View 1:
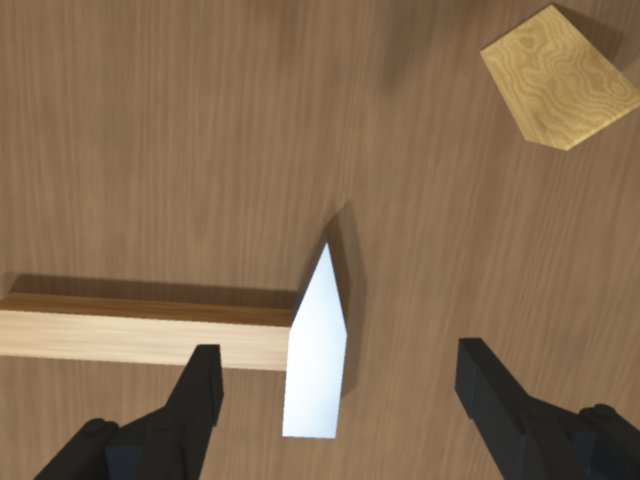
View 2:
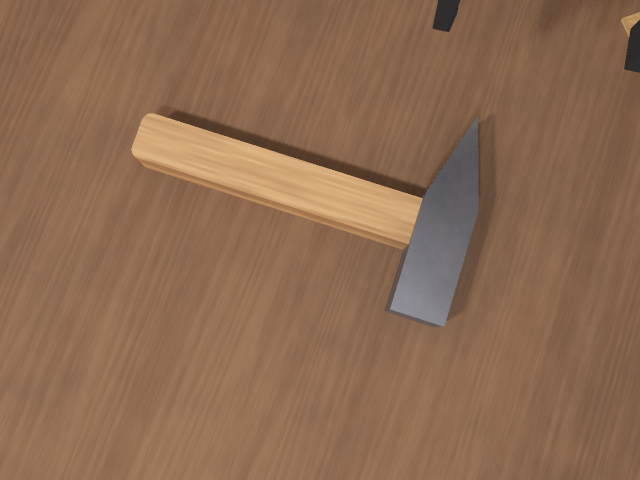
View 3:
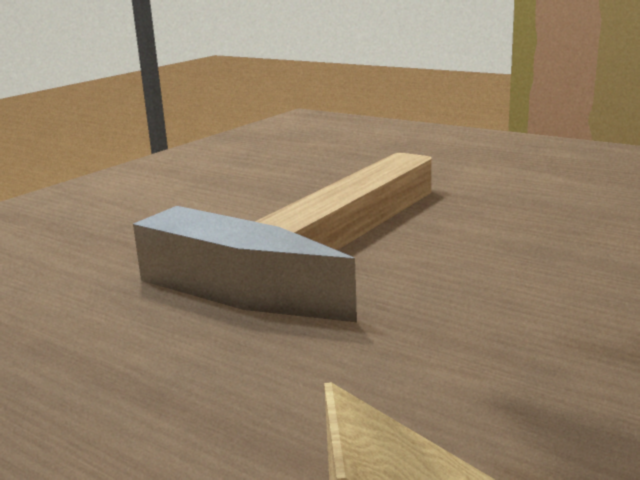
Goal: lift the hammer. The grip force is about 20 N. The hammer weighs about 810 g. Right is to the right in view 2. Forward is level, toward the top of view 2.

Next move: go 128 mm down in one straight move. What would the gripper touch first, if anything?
Nothing
